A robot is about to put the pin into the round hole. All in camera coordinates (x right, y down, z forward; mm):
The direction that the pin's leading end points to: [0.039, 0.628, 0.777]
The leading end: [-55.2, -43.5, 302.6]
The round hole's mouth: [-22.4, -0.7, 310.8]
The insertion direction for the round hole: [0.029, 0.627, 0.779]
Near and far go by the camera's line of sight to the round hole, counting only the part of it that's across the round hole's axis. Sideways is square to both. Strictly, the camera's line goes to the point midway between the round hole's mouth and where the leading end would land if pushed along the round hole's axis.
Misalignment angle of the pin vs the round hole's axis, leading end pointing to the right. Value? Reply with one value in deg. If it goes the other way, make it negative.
1
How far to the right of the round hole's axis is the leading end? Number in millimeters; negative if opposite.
-25.0
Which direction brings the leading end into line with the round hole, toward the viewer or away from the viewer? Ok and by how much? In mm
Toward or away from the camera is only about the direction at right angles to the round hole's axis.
toward, 34.3 mm
